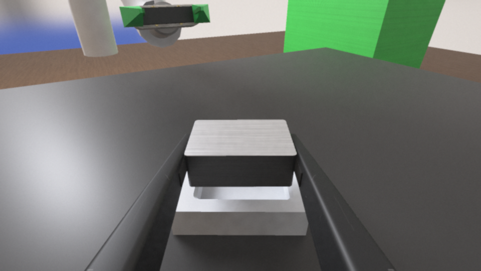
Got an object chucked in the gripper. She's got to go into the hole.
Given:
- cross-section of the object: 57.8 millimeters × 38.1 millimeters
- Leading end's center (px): [240, 165]
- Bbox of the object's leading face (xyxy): [188, 147, 292, 187]
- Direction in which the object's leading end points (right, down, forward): [0.00, 0.85, 0.53]
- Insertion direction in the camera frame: [0.00, 0.86, 0.51]
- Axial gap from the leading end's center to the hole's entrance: 16.1 mm
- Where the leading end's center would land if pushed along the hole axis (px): [240, 184]
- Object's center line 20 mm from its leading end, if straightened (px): [240, 137]
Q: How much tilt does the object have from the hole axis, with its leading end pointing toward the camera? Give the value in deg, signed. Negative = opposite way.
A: -1
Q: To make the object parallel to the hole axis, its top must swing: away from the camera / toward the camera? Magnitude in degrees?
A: Away, 1°
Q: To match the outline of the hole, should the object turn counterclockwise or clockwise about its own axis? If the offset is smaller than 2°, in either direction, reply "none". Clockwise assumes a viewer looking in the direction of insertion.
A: none
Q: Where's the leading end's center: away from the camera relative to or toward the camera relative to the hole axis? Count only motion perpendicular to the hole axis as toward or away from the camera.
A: Toward
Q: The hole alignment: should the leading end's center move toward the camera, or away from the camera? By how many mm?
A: Away, 8.4 mm
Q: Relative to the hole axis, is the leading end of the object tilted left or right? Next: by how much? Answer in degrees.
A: 0°
